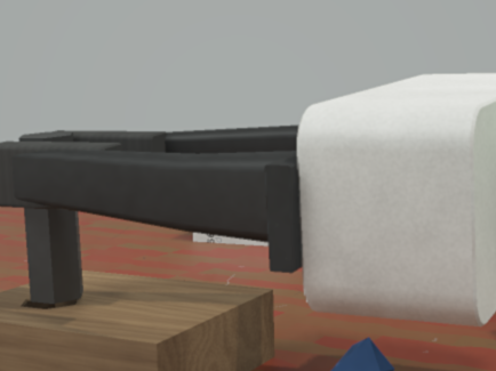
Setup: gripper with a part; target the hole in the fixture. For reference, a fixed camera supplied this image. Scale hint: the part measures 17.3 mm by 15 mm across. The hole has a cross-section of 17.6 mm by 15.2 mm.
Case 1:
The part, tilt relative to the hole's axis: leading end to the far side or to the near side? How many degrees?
2° to the far side

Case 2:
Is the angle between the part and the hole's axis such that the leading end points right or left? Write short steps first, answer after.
Leading end at (57, 295)
30 mm back along its center line: (50, 198)
If it were straight, that would be at (53, 197)
The difference has a component of 3.3 px left
At about 3.4 px/mm, that's 3.3 / 3.4 = 1.0 mm
Its upper end leans asin(1.0 / 30) = 2° that way, so its leading end points right
Final answer: right

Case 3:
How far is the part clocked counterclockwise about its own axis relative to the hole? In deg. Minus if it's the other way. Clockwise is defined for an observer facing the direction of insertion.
+3

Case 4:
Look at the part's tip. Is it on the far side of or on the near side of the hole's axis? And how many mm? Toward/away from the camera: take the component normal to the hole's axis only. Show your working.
Leading end at (57, 295), hole at (50, 301)
Gap along the axis ≈ 2.1 mm
Pushed straight in, it lands at (57, 302)
Its miss has a component of 1.5 px to the near side
Scale that way ≈ 0.77 px/mm
Offset = 1.5 / 0.77 = 1.9 mm
Final answer: 1.9 mm to the near side

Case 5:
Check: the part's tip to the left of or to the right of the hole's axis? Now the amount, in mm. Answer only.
2.2 mm right

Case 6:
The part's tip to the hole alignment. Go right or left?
left
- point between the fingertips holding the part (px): (26, 166)
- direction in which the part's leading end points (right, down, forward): [0.05, 0.99, 0.11]
